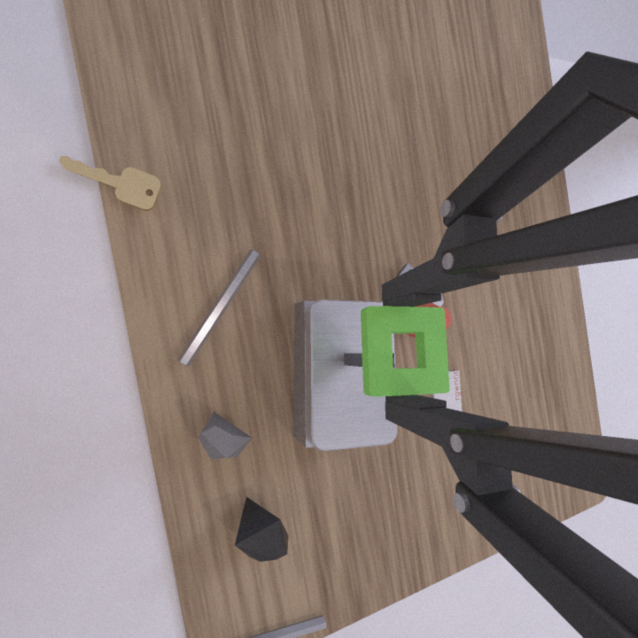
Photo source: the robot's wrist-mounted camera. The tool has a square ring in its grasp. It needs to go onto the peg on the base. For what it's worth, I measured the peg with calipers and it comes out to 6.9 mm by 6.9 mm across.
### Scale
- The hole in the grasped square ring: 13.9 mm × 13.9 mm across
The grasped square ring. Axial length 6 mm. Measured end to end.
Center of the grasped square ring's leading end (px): (400,350)
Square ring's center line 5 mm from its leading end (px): (407,350)
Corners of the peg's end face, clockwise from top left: (380,353), (394,353), (394,368), (381,368)
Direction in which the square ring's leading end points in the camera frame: [-0.26, 0.13, 0.96]
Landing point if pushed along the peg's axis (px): (380,350)
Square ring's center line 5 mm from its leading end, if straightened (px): (407,350)

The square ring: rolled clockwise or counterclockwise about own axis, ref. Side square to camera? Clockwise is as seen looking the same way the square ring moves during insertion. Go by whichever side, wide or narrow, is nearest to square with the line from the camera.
Clockwise

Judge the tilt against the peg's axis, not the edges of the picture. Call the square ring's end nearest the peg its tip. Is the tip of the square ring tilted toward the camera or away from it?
away

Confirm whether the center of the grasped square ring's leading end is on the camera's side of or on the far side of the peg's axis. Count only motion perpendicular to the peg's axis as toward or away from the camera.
Camera's side

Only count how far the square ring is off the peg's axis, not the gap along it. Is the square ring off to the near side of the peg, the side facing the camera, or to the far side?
near

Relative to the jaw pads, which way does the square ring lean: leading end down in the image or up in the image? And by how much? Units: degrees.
Down, 2 degrees
